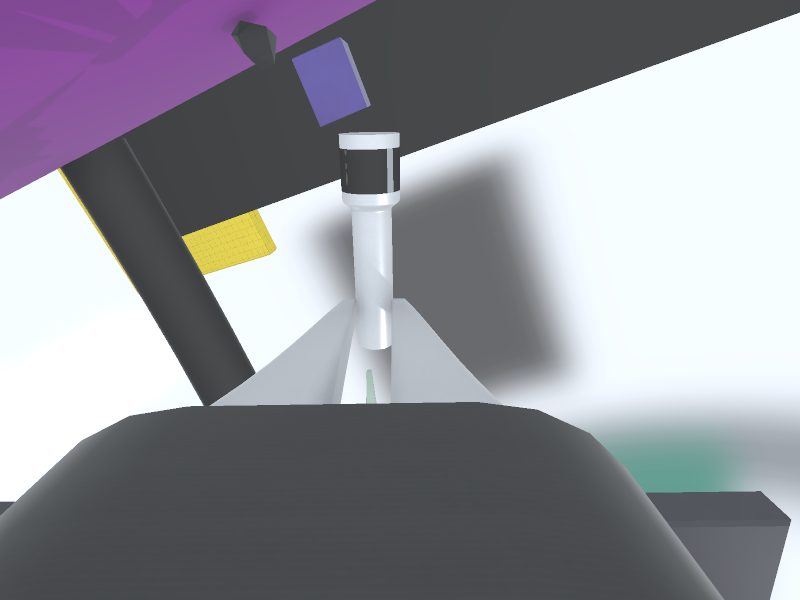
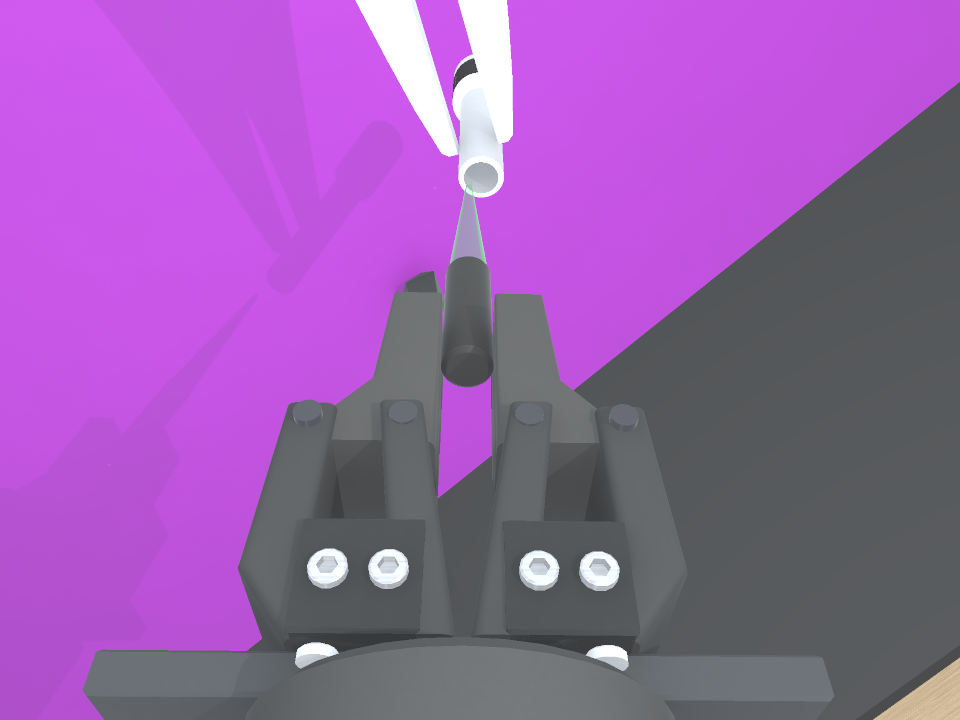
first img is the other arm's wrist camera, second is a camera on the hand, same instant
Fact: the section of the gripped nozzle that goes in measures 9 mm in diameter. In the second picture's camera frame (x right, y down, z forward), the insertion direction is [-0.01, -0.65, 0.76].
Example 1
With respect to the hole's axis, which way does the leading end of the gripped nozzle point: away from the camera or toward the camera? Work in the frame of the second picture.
away
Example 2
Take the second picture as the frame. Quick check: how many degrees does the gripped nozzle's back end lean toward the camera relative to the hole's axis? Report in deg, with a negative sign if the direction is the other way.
5
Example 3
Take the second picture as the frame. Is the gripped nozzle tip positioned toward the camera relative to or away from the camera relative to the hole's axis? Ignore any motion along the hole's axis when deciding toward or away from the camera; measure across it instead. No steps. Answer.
toward
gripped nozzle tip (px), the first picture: [369, 370]
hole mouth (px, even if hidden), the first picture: [375, 342]
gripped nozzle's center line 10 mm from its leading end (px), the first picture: [370, 395]
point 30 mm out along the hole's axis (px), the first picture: [378, 412]
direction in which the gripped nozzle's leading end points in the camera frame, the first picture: [-0.04, -0.96, -0.29]
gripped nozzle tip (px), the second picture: [468, 187]
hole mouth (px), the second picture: [481, 178]
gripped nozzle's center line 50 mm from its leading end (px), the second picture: [468, 281]
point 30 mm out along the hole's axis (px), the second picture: [481, 235]
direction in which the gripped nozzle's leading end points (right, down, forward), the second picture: [-0.01, -0.58, 0.81]
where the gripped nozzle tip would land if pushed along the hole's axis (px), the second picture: [469, 170]
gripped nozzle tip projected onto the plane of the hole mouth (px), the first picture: [368, 346]
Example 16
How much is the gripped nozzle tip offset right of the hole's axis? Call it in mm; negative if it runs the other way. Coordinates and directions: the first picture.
-2.8
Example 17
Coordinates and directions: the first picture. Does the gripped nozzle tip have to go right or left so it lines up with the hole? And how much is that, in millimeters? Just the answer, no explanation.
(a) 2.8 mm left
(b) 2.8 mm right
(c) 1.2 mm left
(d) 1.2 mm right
b
